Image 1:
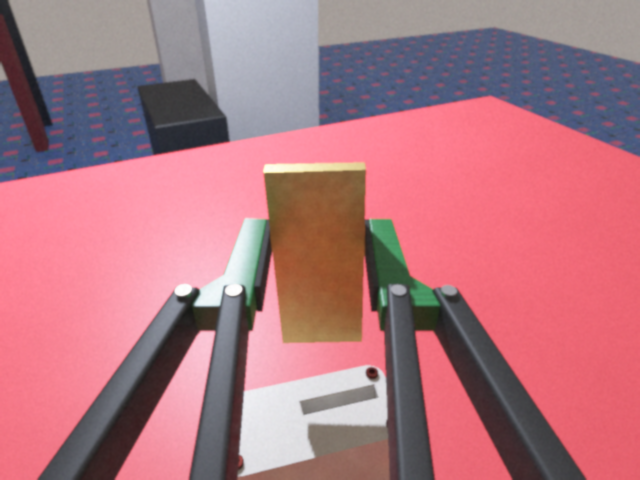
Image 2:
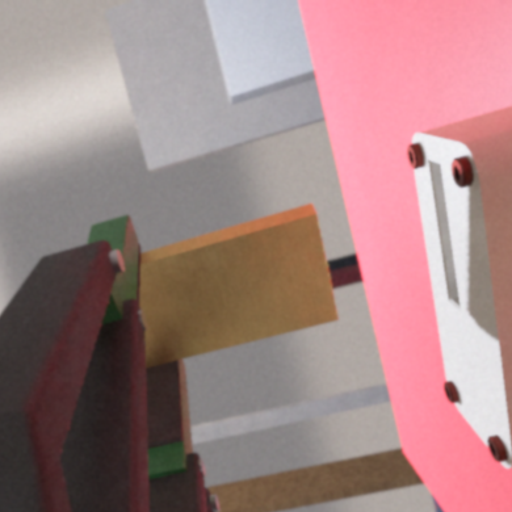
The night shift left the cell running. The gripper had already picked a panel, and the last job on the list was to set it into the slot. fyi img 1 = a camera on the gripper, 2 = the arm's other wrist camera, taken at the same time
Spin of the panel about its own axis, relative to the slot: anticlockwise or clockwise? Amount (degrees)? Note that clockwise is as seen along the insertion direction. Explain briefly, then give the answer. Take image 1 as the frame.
Across its tip, its midline runs from (283, 338) to (361, 336)
Matched to the slot, that would run from (283, 345) to (359, 329)
So it's rolled about 15° clockwise
So: Clockwise, 15°

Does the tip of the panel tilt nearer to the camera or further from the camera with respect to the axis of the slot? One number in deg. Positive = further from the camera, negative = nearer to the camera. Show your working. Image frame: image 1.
Tip at (322, 337)
50 mm back along its center line: (318, 245)
If it were straight, that would be at (321, 247)
The difference has a component of 1.8 px further from the camera
At about 1.56 px/mm, that's 1.8 / 1.56 = 1.2 mm
Its back end leans asin(1.2 / 50) = 1° that way, so its tip points nearer to the camera
So: -1

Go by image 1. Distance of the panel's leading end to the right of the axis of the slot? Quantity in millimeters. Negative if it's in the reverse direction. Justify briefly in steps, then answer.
Tip at (322, 337), slot at (339, 399)
Gap along the axis ≈ 25.9 mm
Pushed straight in, it lands at (322, 375)
Its miss has a component of 17.6 px to the left
Scale that way ≈ 2.15 px/mm
Offset = 17.6 / 2.15 = 8.2 mm
So: -8.2

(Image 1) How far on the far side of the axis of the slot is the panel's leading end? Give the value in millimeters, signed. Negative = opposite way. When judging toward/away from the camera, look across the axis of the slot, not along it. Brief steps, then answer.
Image 1: tip at (322, 337), slot at (339, 399)
Image 2: tip at (326, 264), slot at (444, 236)
Let g be the gap along the axis, d the offset away from image 1's camera, and s the offset to the right in image 1
s ≈ -8.2 mm
In image 1 it looks 25.4 mm out along the axis: 0.57 g + 0.82 d + 0.03 s = 25.4
In image 2 it looks 29.3 mm out along the axis: 0.96 g + 0.24 d - 0.17 s = 29.3
Solving: g = 25.7 mm, d = 13.4 mm
So: 13.4

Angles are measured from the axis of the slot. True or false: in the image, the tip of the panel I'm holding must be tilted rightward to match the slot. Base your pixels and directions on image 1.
False

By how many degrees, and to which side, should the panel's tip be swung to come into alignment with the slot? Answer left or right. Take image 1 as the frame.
2 degrees, left
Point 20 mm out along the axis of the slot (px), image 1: (340, 370)
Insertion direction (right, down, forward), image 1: [0.00, 0.82, 0.57]
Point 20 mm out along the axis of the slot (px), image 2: (359, 258)
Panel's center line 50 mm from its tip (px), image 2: (151, 311)
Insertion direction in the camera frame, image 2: [0.95, -0.25, -0.17]
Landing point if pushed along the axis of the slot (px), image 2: (425, 238)
